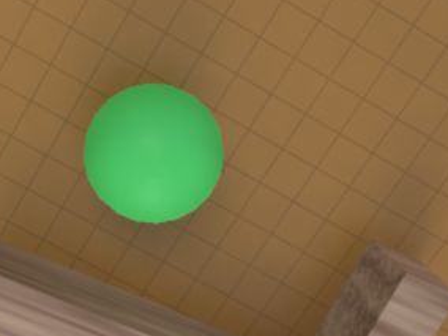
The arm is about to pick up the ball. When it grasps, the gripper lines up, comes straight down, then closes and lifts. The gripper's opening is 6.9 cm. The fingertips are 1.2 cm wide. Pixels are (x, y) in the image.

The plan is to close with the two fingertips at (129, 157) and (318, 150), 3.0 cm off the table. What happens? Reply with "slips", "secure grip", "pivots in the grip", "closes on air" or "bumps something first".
bumps something first
